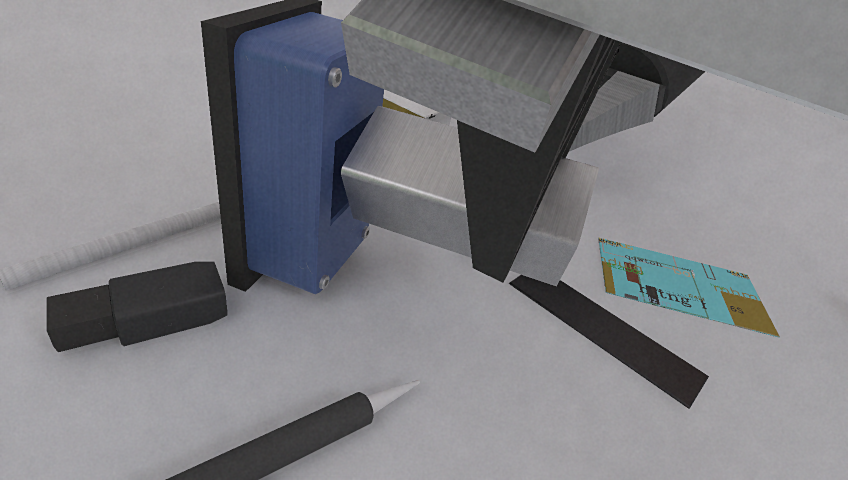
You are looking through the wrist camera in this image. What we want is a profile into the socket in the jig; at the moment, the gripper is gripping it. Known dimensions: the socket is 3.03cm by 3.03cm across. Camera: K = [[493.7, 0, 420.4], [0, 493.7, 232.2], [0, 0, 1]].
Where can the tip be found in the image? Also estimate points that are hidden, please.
[366, 164]

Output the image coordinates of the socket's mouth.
[354, 166]

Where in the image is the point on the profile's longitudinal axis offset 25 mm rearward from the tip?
[433, 184]

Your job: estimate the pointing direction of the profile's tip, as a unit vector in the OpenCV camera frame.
[-0.93, -0.31, 0.20]

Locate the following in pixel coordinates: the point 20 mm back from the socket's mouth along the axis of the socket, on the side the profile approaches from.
[406, 183]

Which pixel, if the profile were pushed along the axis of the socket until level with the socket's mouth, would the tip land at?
[354, 160]

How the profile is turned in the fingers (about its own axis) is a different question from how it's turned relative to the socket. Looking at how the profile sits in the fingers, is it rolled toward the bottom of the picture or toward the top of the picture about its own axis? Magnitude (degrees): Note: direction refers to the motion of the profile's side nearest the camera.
Up, 1°

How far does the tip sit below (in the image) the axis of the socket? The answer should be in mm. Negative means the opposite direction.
-2.0

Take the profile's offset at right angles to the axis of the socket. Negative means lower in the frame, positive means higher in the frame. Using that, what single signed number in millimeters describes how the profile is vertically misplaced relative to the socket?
+2.0 mm

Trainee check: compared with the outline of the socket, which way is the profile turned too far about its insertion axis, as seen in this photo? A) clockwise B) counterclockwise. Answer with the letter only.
B

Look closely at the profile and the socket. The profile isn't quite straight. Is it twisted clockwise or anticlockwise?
anticlockwise

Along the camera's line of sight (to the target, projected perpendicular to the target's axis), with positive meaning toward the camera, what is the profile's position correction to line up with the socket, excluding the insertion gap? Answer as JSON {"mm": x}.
{"mm": -1.7}

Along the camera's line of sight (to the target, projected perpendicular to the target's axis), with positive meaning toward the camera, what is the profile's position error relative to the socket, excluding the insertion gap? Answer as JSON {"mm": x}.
{"mm": 1.7}

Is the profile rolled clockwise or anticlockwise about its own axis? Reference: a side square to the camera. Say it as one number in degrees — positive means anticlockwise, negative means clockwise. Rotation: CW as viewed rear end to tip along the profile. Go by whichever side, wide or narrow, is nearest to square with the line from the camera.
-33
